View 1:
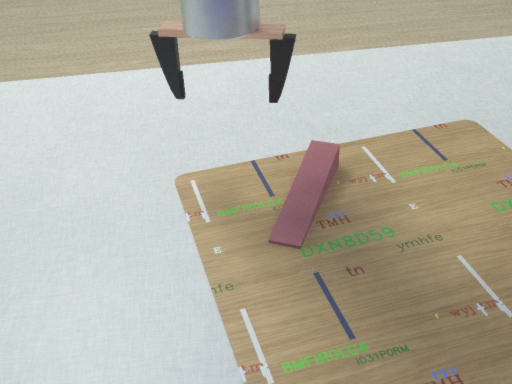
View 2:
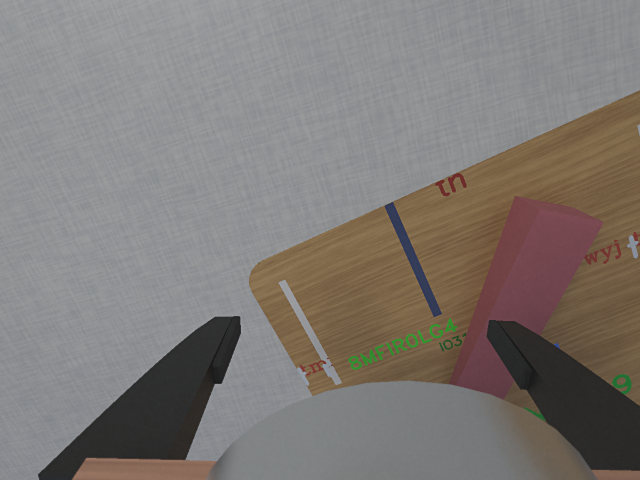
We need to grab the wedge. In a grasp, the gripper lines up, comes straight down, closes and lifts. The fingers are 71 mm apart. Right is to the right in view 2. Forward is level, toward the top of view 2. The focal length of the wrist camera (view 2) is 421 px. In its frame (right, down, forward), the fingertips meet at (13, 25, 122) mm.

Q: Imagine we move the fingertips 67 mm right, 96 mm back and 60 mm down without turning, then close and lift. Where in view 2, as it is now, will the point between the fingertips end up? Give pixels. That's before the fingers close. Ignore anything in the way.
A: (484, 435)

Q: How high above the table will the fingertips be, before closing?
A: 10 mm

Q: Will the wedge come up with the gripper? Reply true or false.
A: false
